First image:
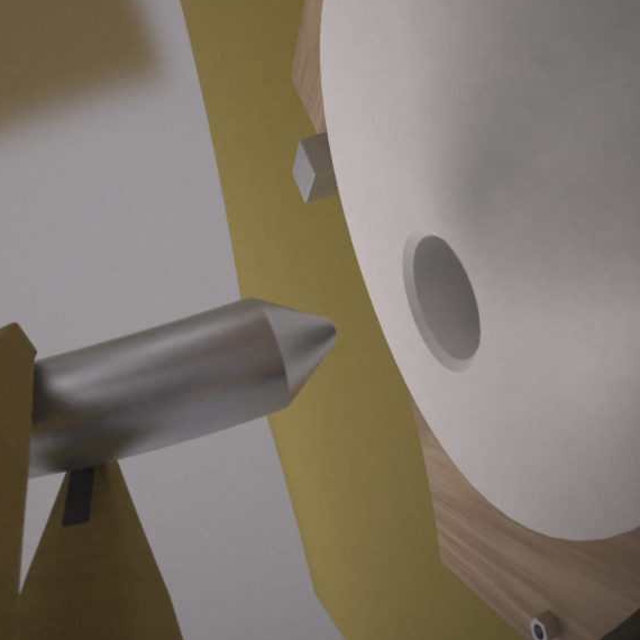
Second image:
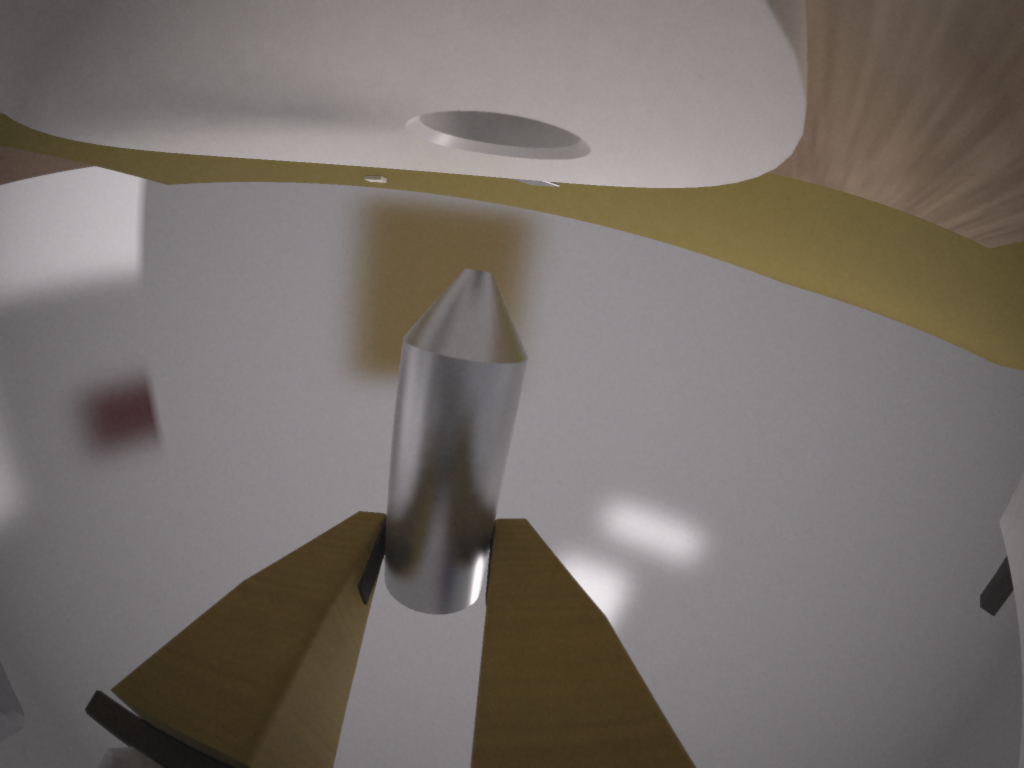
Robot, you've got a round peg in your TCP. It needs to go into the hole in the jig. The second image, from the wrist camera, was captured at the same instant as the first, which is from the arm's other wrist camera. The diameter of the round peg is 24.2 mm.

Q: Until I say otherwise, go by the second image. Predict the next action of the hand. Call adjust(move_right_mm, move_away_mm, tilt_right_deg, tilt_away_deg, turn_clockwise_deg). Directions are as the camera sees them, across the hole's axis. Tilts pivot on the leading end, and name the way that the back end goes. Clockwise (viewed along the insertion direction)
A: adjust(-0.1, -3.8, 3, 5, 0)
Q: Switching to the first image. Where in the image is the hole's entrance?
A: (437, 301)
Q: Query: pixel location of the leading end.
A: (330, 329)
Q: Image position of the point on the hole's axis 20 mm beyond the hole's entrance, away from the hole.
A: (357, 333)
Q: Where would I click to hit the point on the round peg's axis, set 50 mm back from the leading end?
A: (99, 403)
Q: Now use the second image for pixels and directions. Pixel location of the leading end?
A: (479, 270)
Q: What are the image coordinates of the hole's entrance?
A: (498, 138)
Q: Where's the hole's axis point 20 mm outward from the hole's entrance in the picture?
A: (481, 248)
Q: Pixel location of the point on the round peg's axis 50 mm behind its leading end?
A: (442, 504)
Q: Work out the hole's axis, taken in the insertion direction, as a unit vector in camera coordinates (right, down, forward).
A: [0.14, -0.93, -0.34]
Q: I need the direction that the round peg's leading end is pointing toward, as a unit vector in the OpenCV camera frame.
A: [0.18, -0.95, -0.25]
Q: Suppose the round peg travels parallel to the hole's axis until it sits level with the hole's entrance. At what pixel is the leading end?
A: (497, 143)
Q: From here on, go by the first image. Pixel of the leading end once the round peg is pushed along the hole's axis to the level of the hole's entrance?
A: (428, 292)
